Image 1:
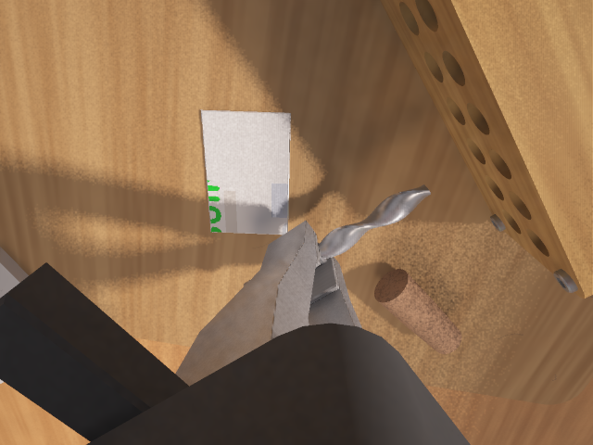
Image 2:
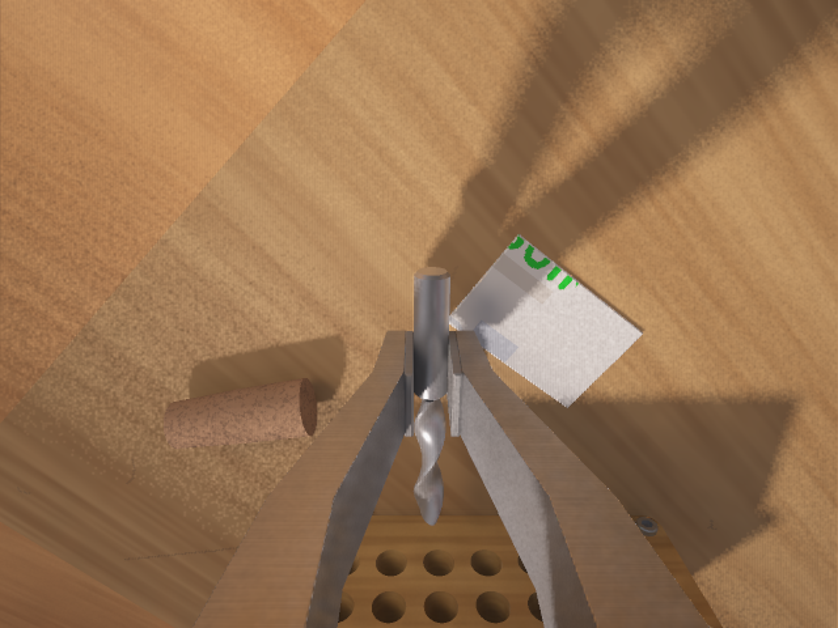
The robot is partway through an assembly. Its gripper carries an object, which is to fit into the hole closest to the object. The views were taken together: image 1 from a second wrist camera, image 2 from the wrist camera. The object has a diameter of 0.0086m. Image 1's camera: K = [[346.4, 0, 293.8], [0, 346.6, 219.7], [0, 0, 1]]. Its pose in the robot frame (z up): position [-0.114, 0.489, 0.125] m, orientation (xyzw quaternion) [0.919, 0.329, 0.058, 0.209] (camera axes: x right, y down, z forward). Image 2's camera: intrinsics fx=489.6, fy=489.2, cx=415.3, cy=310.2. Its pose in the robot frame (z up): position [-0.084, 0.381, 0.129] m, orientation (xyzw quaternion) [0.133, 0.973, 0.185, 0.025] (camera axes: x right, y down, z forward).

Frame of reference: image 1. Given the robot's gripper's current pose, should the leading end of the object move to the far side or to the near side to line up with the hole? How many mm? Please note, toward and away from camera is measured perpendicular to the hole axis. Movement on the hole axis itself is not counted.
near side, 3 mm
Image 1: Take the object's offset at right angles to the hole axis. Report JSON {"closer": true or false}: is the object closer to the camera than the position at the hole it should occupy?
{"closer": false}
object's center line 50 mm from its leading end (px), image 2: [430, 359]
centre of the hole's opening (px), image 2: [438, 562]
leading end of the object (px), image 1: [427, 189]
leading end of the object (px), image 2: [428, 514]
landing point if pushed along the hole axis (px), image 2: [427, 559]
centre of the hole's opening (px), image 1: [475, 151]
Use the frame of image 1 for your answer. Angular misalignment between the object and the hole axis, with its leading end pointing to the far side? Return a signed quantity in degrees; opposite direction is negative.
0
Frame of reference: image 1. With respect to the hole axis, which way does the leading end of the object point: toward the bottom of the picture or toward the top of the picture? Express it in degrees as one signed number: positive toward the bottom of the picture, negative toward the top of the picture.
0
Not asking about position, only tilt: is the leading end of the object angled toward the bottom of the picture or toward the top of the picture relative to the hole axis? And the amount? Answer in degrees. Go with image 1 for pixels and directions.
0 degrees
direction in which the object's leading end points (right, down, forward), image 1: [0.82, -0.51, -0.27]
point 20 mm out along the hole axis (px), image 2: [440, 510]
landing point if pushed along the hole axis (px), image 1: [478, 159]
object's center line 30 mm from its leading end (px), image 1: [346, 236]
